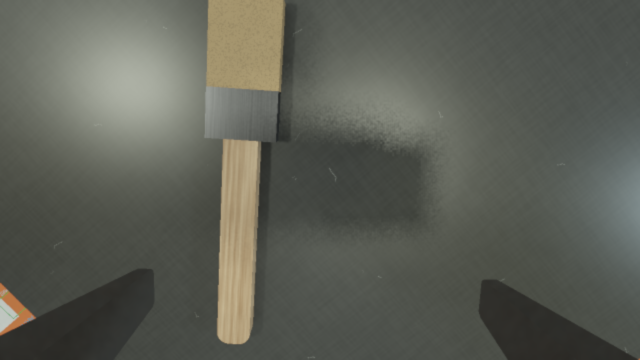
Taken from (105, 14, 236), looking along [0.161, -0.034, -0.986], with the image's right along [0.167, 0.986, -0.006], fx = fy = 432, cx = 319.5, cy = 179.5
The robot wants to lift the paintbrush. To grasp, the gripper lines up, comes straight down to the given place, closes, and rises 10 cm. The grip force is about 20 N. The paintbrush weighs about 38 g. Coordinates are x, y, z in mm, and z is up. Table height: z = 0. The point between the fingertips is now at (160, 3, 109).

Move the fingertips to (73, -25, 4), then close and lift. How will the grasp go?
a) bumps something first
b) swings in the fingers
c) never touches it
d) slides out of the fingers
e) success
e
